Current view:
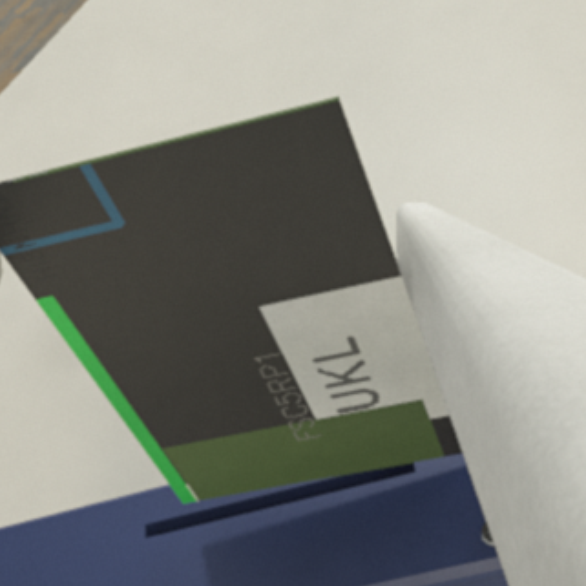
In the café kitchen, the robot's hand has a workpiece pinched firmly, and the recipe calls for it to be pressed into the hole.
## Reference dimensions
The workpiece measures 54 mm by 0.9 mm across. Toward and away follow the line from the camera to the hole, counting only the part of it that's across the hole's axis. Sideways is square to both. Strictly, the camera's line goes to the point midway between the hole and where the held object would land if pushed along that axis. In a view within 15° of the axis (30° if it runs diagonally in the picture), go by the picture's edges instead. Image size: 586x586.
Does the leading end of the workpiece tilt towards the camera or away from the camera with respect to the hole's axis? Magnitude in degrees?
towards, 1°
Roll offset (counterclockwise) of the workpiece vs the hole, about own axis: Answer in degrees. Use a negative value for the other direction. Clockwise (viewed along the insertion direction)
-1
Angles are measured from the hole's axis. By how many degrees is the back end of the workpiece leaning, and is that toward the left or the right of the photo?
8°, toward the right.
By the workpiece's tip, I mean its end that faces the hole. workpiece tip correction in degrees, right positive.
8
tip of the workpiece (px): (320, 477)
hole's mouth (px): (275, 499)
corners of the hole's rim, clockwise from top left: (145, 524), (413, 457), (415, 472), (144, 538)
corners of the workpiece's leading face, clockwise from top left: (190, 498), (456, 451), (456, 455), (190, 503)
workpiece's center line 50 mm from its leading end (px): (231, 312)
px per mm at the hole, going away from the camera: 4.5
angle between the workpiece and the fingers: 60°
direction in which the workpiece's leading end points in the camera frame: [0.30, 0.69, 0.66]
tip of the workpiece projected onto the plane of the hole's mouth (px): (328, 487)
